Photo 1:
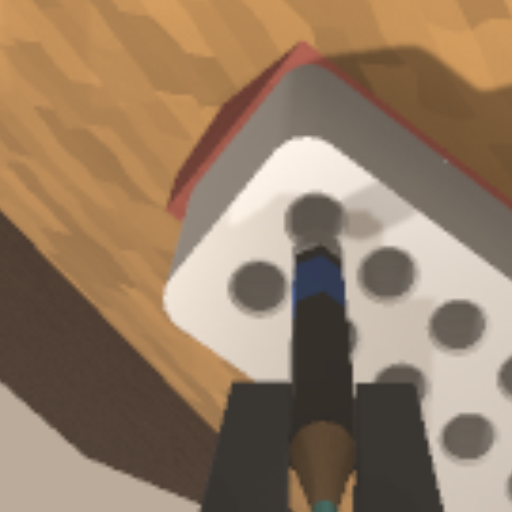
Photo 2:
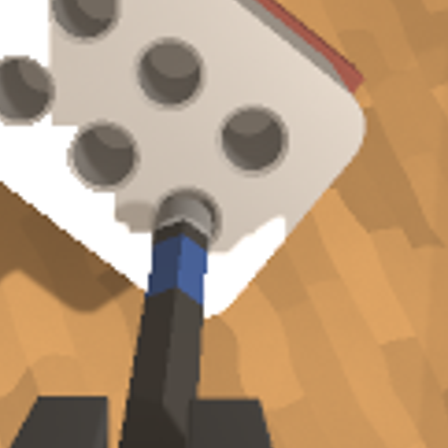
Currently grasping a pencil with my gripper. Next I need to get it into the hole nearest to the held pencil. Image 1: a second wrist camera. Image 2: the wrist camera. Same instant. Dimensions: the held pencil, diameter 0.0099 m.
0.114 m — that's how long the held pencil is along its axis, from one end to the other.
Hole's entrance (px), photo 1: (316,222)
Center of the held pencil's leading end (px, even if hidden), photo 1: (317,252)
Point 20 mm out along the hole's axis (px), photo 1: (315,261)
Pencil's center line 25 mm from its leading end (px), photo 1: (318,292)
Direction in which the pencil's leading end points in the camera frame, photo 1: [0.01, -0.23, 0.97]
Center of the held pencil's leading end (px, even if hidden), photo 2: (183,223)
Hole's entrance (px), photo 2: (186,221)
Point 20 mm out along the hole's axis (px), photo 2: (183,250)
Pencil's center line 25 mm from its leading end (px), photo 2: (176,279)
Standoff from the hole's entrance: 10.5 mm
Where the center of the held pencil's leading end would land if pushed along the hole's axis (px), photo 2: (185,209)
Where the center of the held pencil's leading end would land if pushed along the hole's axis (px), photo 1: (317,232)

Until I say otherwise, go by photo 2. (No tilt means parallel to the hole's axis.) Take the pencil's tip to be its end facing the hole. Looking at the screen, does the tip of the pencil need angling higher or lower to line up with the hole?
Lower

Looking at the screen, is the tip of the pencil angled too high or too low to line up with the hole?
Too high

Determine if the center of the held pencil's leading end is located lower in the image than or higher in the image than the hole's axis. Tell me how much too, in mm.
2.3 mm higher

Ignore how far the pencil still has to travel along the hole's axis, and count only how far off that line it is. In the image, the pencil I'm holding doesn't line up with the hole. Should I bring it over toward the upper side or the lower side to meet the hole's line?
lower

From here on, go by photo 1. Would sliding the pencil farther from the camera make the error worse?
Yes

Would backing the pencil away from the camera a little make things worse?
Yes
